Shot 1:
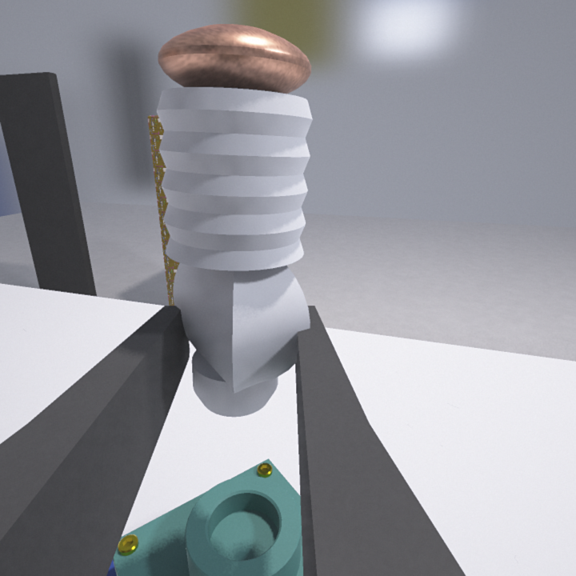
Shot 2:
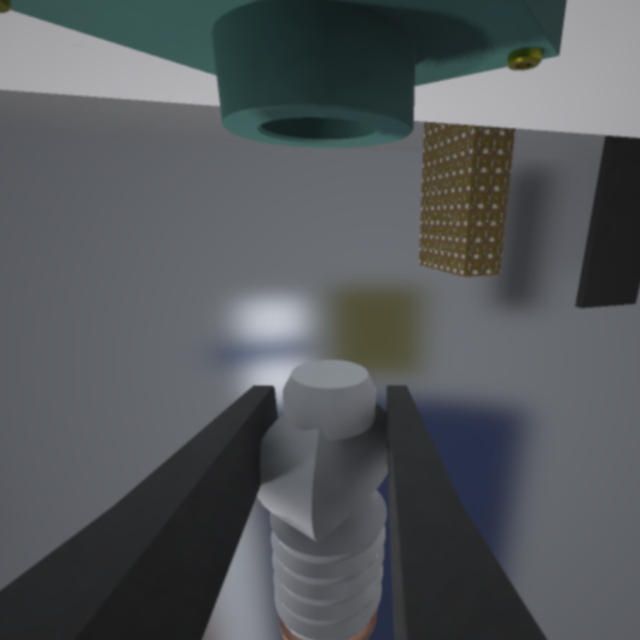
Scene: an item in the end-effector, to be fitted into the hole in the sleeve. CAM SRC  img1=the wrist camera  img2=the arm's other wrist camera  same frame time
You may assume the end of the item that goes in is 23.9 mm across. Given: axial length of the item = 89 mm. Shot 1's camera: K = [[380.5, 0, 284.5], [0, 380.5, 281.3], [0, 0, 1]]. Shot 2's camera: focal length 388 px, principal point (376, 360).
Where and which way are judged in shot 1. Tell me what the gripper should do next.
Tilt the item's rear end 3 degrees left, pivoting on its leading end. Shift the item 2 mm farther from the camera. Then push it straight in.
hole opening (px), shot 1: (243, 522)
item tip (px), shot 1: (235, 394)
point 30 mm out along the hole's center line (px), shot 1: (240, 453)
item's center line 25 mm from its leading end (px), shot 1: (236, 315)
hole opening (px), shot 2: (320, 132)
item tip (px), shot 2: (330, 372)
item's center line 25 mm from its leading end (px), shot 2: (329, 456)
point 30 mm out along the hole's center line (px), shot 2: (326, 275)
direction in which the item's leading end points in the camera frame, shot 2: [0.05, -0.94, -0.34]
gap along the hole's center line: 54 mm
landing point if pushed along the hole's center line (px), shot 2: (319, 129)
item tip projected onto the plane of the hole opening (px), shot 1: (243, 528)
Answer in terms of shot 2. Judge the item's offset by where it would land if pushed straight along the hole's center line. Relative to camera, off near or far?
Near
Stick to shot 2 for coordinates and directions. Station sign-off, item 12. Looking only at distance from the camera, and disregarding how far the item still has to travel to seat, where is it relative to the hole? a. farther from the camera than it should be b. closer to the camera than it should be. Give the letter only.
b
